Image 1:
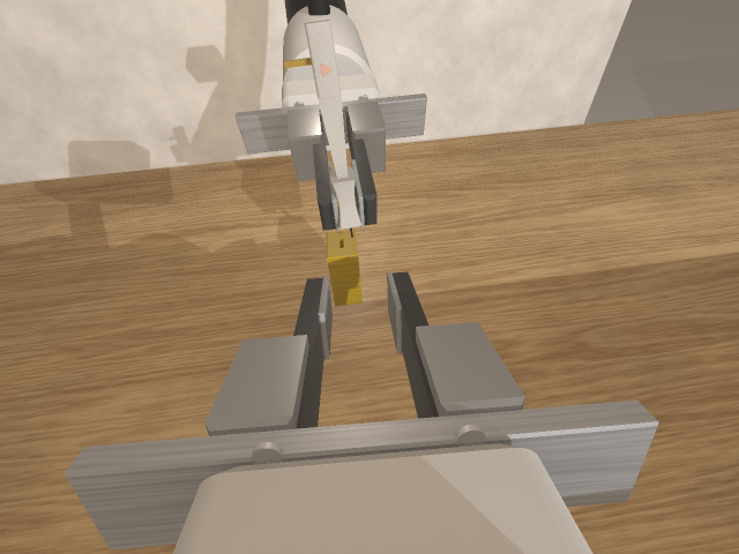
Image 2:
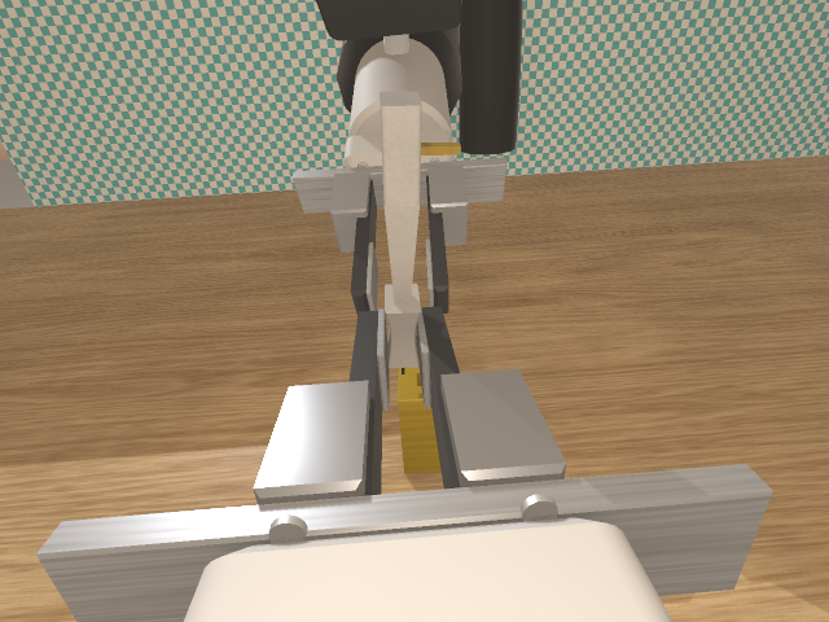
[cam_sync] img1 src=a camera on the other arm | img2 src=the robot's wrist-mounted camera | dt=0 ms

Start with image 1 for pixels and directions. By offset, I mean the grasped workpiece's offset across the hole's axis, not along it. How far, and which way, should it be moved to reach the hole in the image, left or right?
5 mm left
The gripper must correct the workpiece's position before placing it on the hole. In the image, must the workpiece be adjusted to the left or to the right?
To the left
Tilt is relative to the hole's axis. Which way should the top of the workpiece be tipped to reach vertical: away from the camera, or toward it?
toward
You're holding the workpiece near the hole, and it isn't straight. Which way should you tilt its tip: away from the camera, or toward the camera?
away
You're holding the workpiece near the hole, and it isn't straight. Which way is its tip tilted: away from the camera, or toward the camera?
toward
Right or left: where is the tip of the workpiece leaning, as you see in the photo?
right
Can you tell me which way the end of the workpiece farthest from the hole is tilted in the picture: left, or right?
Left
